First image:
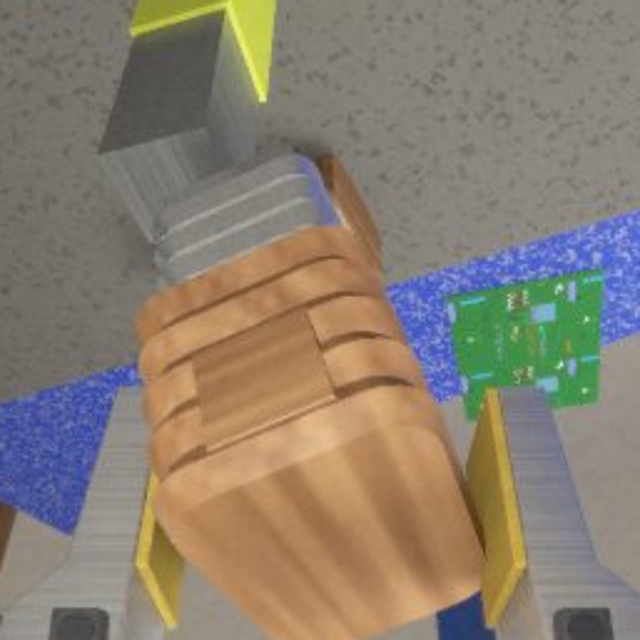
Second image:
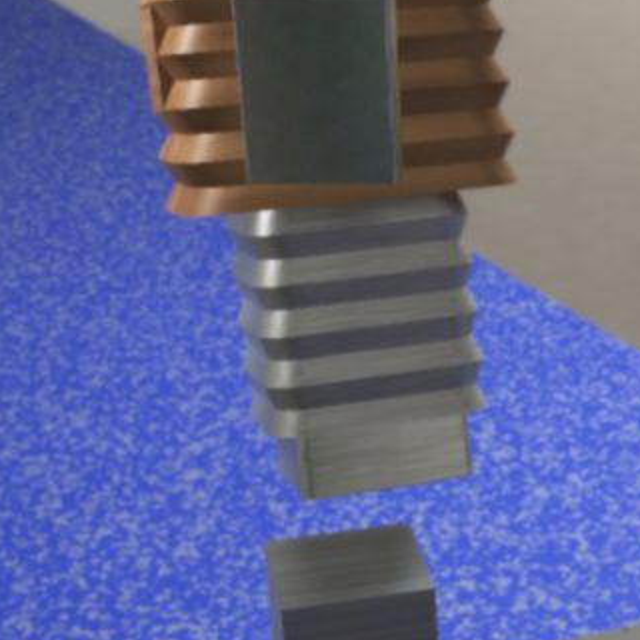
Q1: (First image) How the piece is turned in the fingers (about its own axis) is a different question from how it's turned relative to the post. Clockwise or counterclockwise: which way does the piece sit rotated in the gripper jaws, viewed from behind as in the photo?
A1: Counterclockwise

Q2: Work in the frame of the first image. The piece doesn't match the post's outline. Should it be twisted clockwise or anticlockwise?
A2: clockwise

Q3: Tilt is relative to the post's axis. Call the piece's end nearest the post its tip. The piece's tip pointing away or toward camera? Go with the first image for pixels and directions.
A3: away

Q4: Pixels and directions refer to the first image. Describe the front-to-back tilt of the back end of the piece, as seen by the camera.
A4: Leaning toward the camera

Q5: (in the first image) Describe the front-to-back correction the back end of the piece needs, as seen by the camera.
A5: Leaning away from the camera

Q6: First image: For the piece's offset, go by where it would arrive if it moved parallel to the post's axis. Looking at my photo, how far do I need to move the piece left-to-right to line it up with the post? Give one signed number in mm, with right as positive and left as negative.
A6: -18 mm

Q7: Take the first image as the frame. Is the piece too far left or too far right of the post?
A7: right

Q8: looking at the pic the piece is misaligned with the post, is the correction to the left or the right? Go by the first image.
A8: to the left

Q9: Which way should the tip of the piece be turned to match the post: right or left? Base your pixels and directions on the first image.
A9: Right

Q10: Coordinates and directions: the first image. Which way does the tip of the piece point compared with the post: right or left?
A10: Left

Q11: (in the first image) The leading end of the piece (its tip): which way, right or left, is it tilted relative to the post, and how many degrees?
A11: Left, 12°
